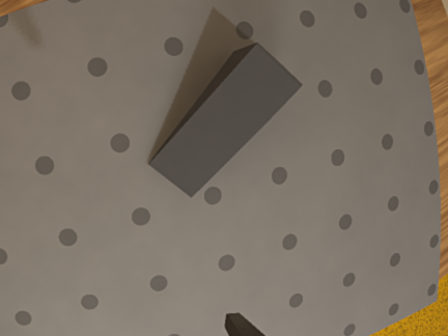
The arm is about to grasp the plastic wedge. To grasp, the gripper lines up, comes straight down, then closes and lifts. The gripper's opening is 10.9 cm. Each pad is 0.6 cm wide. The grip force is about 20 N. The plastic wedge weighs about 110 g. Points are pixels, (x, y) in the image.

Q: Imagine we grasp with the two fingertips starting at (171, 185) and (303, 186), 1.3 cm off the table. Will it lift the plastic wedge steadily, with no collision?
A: No.
